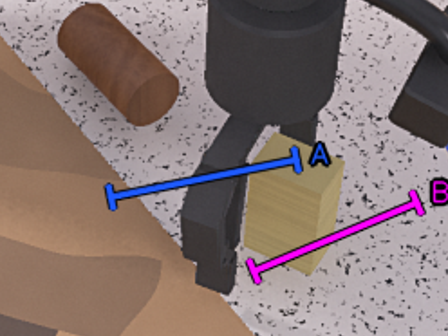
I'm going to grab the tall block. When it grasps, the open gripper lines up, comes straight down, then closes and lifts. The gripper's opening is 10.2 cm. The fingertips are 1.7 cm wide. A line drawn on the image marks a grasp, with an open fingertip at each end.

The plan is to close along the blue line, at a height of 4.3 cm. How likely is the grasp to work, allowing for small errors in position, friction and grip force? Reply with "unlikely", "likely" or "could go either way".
unlikely
